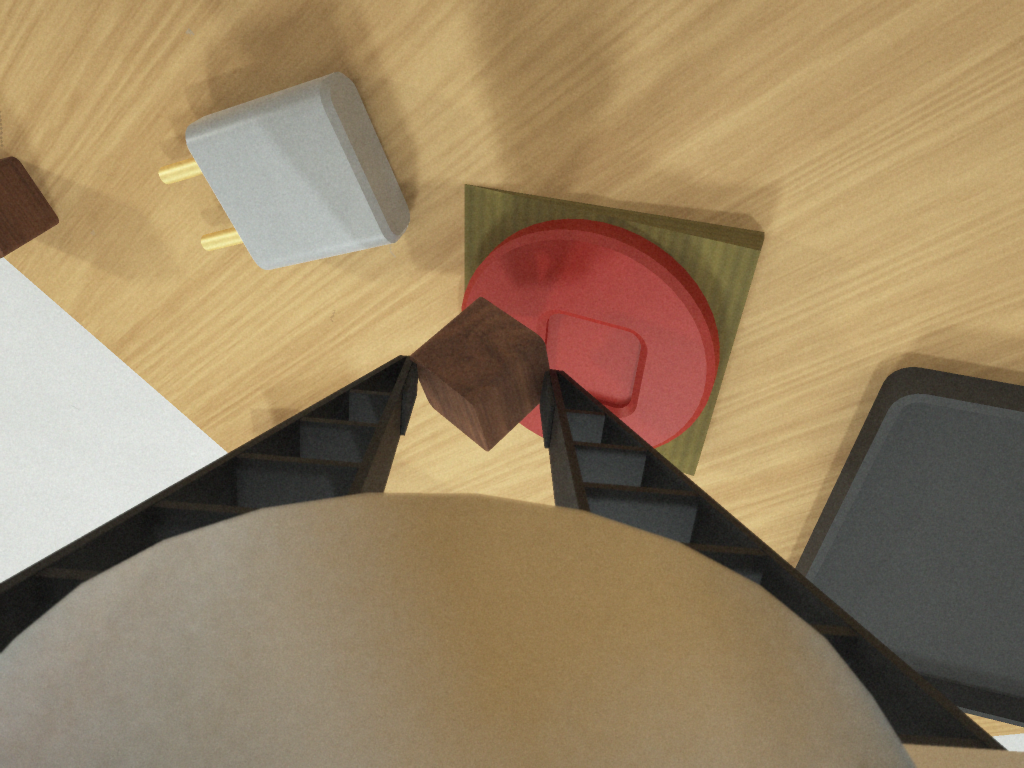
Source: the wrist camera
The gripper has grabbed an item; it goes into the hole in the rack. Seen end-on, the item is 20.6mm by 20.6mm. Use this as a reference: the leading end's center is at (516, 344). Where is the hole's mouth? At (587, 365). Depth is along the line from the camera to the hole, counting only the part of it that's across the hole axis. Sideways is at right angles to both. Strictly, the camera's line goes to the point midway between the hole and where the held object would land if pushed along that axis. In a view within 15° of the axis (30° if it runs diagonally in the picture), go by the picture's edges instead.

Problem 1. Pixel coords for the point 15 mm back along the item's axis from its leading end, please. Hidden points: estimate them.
(469, 387)
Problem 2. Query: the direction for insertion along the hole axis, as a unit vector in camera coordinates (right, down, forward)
[0.37, -0.59, 0.72]
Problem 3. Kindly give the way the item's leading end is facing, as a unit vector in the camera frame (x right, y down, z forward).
[0.69, -0.65, 0.32]
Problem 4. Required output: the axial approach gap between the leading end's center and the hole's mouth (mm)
17
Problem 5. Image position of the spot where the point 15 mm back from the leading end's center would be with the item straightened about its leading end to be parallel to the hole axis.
(489, 383)
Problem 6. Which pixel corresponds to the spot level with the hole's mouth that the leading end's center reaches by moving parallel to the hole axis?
(543, 307)
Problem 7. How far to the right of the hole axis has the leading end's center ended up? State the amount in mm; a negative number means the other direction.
-17
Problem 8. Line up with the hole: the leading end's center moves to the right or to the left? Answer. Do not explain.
Right
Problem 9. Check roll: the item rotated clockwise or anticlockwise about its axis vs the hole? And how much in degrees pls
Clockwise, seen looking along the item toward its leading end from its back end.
0 deg
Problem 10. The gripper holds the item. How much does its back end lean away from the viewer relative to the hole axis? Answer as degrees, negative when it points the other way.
26
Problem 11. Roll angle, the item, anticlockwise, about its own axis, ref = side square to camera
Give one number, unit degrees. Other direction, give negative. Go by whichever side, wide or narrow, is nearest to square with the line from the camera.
33
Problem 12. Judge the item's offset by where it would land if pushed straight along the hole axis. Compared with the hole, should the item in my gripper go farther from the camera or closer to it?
It should go farther from the camera.
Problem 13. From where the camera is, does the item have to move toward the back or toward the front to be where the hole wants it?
back
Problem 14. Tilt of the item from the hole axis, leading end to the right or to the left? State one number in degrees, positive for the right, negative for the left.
14
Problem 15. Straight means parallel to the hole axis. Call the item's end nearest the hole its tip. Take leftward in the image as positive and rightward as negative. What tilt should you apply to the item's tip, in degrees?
14°
